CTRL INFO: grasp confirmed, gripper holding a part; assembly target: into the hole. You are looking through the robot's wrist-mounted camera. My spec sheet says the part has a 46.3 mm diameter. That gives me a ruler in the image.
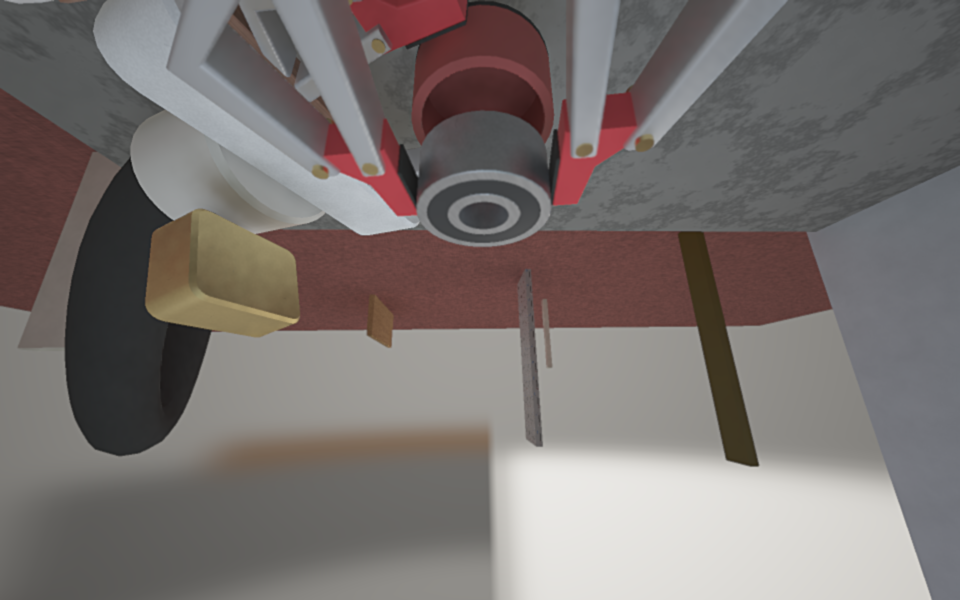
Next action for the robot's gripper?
It's lined up and straight, so guide it straight in.
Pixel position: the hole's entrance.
[482, 127]
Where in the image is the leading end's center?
[483, 164]
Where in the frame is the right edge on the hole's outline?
[543, 126]
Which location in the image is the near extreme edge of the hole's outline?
[482, 67]
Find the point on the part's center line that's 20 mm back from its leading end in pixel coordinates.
[483, 211]
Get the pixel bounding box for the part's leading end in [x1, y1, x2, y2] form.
[419, 110, 546, 201]
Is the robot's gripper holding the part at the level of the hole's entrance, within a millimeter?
No
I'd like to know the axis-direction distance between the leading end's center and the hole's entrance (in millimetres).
17.3 mm
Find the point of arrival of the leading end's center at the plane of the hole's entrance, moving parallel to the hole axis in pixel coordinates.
[482, 127]
